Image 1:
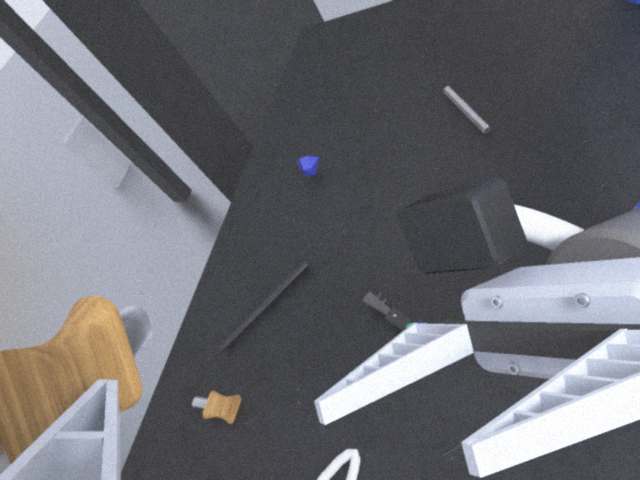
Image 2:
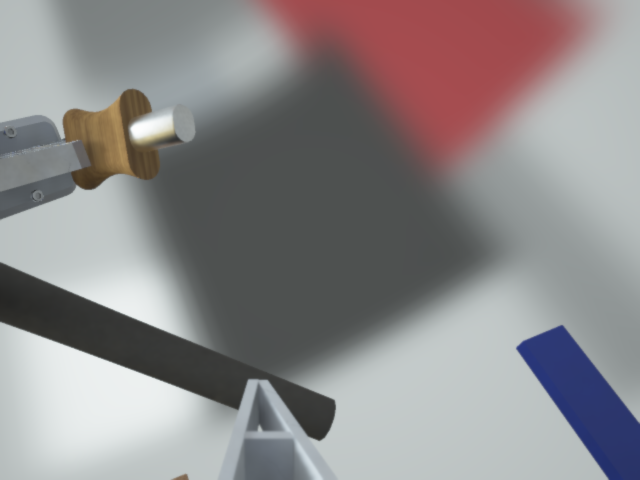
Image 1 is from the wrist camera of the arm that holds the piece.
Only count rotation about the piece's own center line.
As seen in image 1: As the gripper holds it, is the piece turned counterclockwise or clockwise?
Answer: Counterclockwise

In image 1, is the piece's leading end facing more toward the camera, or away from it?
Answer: Away
